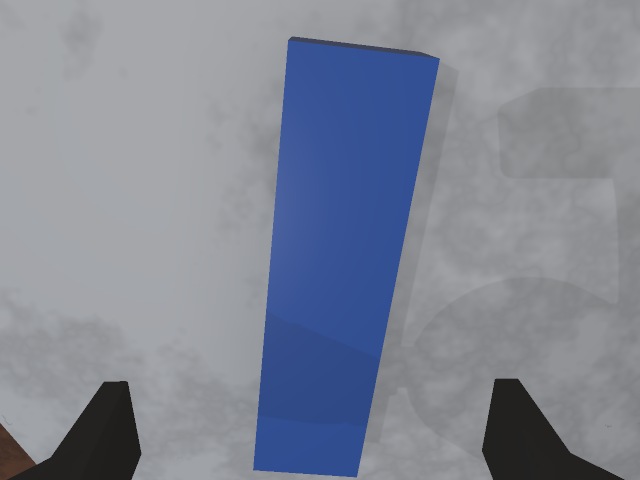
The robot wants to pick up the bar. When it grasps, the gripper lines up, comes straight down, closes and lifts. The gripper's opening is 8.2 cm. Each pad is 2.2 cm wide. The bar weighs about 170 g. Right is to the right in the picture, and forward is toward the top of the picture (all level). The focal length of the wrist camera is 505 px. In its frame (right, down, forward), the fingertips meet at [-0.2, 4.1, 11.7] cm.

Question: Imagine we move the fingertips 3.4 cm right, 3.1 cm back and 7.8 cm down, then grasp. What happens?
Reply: A finger hits the bar on the way in.

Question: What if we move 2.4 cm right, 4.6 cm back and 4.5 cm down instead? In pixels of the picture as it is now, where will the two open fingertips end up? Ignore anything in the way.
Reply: [264, 423] and [497, 421]

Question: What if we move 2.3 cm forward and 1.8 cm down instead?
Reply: [145, 294] and [476, 292]

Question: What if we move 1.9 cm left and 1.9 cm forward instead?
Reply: [35, 352] and [415, 350]

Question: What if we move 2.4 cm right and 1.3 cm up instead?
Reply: [230, 463] and [619, 459]

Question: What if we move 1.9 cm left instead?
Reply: [50, 420] and [405, 417]
